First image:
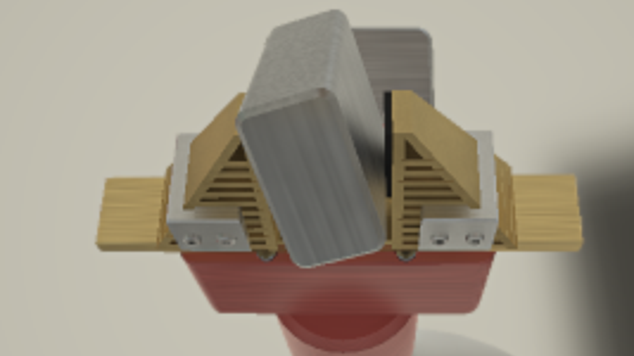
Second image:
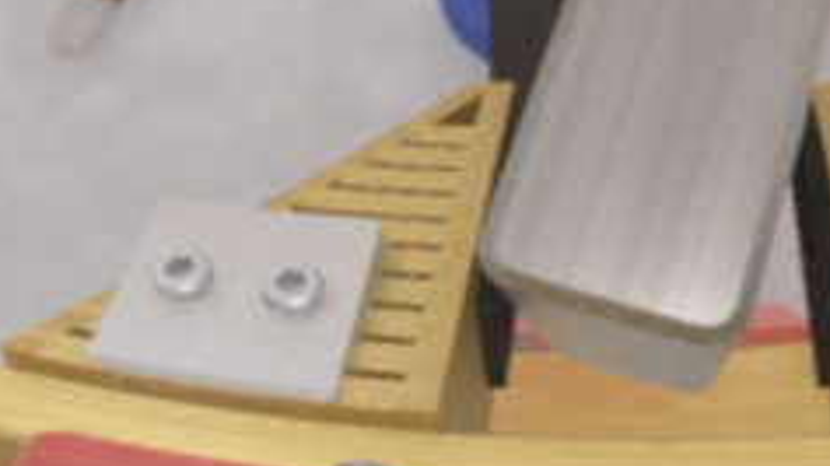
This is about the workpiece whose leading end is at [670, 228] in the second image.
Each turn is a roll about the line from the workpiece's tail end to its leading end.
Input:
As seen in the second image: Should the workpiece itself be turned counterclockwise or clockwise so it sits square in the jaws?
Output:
Counterclockwise

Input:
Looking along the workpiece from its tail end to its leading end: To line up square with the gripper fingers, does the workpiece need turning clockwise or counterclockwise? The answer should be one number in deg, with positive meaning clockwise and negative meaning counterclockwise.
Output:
-16

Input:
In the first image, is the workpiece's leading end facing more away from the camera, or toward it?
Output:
Toward

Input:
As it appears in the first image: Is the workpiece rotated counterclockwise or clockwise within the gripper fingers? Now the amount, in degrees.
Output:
16 deg counterclockwise

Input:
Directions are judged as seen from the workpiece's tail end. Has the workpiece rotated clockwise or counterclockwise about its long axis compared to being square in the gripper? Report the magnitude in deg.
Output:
16 deg clockwise
